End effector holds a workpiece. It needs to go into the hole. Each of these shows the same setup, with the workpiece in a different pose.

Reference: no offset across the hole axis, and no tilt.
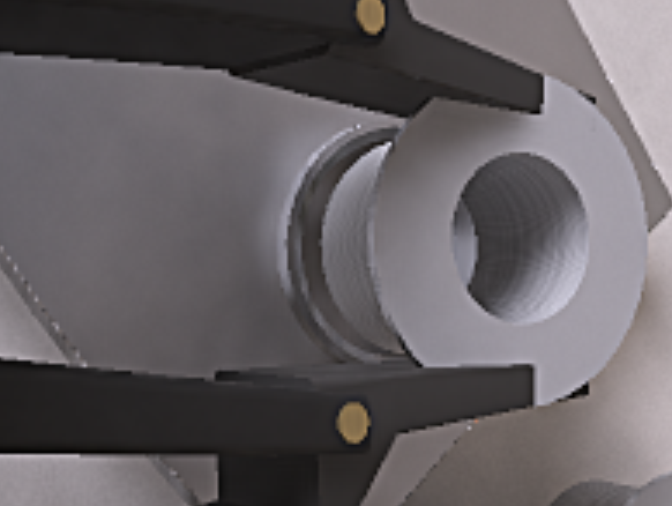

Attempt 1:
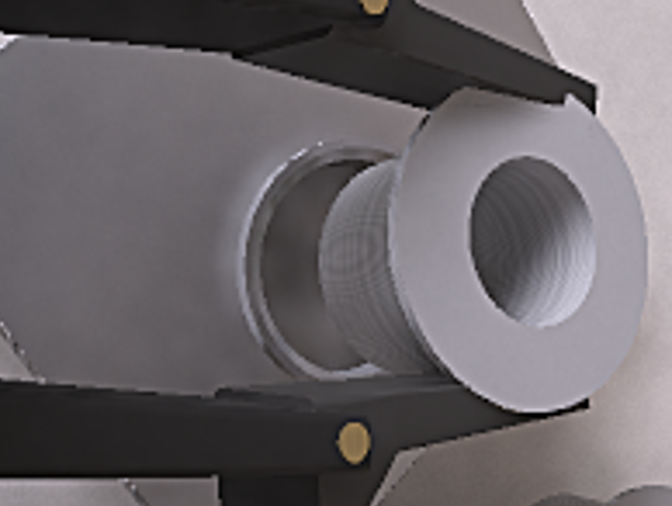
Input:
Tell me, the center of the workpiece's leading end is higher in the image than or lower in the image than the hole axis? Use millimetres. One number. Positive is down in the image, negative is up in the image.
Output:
0.6
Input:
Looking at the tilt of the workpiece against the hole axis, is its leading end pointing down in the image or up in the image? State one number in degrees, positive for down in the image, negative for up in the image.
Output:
5.2
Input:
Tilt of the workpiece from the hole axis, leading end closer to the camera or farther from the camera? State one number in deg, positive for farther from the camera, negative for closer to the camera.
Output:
-5.8

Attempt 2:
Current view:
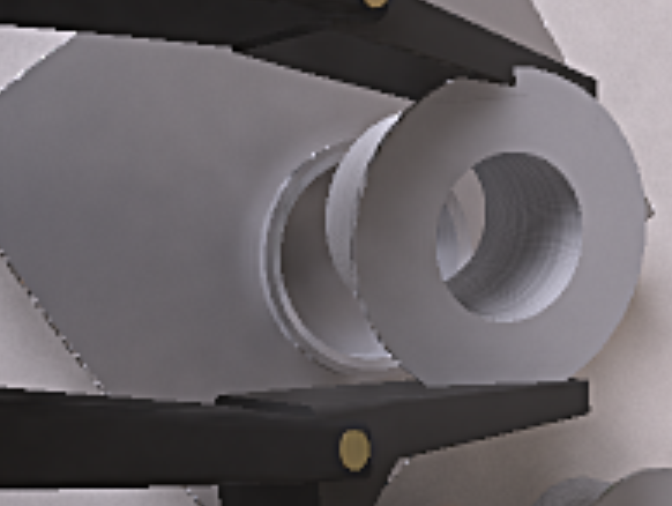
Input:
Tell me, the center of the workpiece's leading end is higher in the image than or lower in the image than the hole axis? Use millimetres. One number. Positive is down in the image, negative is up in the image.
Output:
-6.3
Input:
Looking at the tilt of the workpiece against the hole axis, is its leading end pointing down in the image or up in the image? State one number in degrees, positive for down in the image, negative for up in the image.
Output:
-9.3
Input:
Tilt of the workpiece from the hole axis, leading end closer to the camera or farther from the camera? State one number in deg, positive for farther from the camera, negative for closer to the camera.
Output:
1.6
